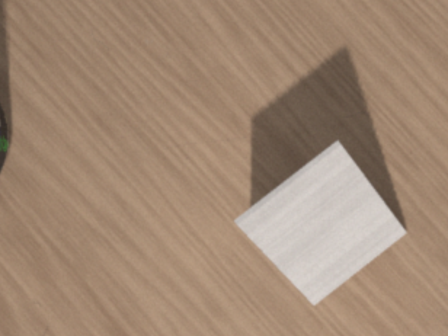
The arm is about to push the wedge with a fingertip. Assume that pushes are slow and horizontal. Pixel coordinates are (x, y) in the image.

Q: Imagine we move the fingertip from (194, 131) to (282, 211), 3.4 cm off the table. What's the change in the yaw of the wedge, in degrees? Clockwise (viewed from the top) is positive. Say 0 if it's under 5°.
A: -20
